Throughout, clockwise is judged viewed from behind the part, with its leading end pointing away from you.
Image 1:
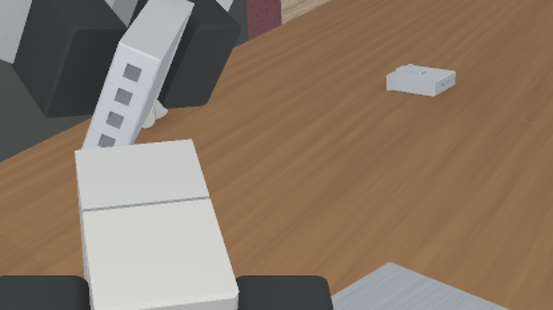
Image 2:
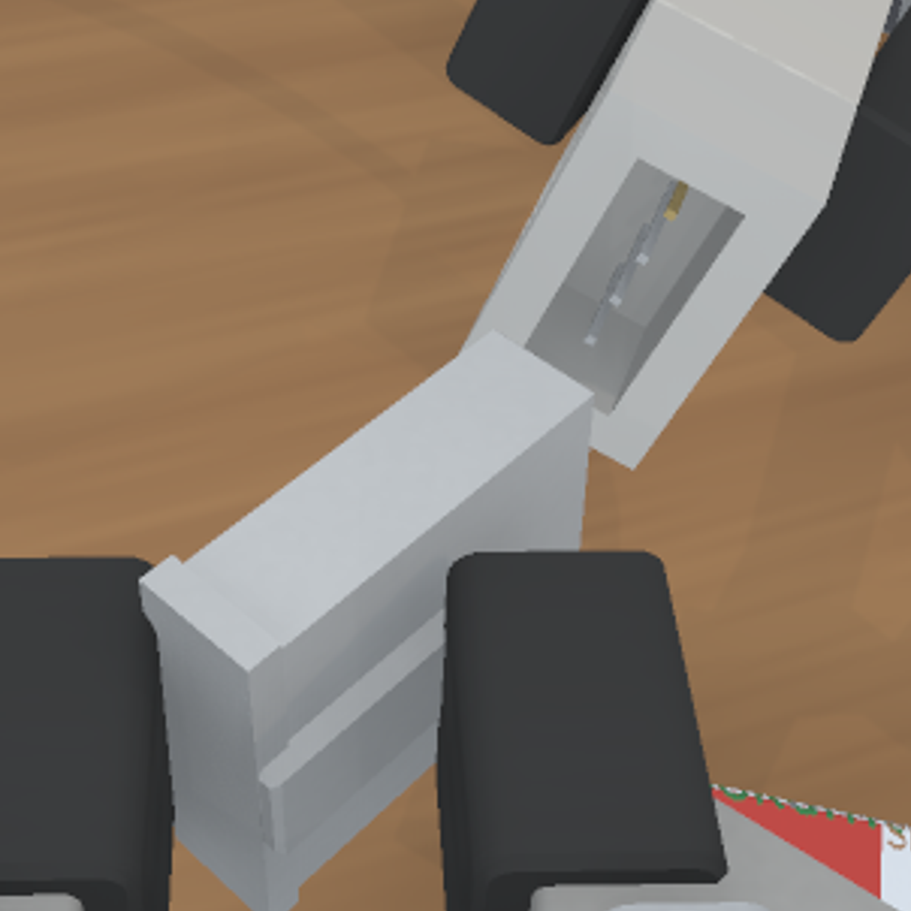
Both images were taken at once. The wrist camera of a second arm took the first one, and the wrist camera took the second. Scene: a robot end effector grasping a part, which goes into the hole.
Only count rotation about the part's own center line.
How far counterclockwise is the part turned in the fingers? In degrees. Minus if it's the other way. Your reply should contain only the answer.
2
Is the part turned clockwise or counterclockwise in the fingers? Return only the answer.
counterclockwise
